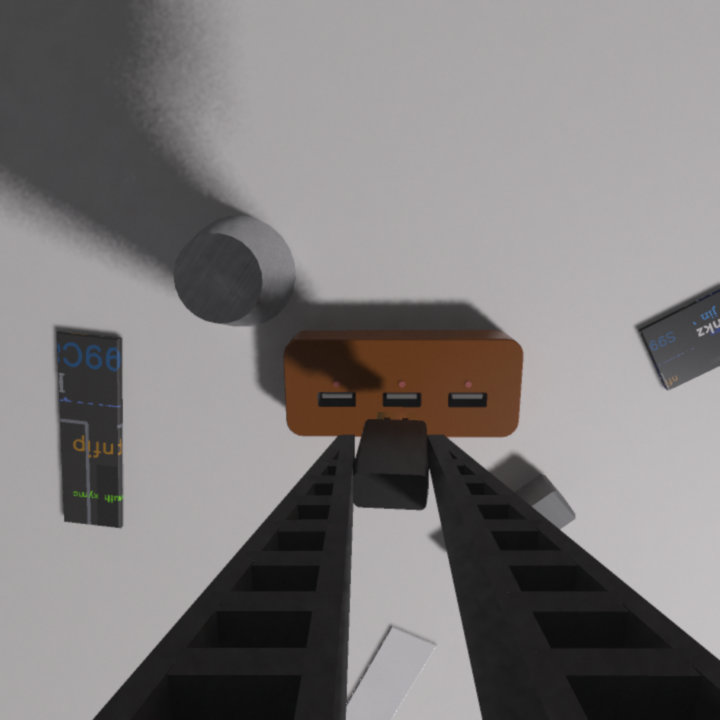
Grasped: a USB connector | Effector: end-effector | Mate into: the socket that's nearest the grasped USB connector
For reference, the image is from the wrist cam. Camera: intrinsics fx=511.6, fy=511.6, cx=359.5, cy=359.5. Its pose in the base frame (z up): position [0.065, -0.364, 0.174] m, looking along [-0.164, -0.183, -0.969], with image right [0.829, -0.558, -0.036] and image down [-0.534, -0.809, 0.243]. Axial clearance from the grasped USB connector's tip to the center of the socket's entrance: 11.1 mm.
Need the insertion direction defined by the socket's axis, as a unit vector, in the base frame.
[0.00, 0.00, -1.00]
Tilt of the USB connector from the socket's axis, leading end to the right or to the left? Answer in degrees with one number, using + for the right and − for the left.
4
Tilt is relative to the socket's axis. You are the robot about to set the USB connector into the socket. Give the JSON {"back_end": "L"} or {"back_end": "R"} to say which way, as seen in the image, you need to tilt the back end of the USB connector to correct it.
{"back_end": "R"}
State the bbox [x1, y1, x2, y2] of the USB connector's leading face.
[377, 411, 416, 426]
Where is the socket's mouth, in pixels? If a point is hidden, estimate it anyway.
[401, 399]
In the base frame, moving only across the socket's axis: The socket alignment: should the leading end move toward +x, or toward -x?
+x
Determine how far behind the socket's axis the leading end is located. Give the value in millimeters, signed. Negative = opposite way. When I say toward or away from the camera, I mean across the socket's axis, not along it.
2.2
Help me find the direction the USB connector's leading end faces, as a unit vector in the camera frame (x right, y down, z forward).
[0.10, -0.24, 0.97]
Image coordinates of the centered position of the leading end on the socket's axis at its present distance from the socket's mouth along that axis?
[403, 411]
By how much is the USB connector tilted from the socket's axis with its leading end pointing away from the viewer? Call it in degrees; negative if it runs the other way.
1
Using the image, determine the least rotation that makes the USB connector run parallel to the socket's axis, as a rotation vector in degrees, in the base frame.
[2, 3, 0]
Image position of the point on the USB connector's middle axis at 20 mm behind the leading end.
[394, 445]
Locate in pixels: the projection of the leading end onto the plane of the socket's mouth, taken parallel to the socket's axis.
[395, 407]
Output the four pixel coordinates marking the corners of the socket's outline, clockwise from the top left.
[382, 392], [421, 392], [421, 407], [382, 407]
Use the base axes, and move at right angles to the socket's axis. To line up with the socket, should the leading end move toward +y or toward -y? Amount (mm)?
1.0 mm +y
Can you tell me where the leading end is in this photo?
[396, 419]
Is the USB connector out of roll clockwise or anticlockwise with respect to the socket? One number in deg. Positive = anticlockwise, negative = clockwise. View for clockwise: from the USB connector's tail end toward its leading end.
0
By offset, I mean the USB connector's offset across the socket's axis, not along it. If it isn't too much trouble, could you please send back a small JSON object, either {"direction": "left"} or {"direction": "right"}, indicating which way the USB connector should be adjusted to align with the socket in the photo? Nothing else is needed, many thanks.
{"direction": "right"}
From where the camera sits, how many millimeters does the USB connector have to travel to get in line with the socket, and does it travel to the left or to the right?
2.3 mm, to the right
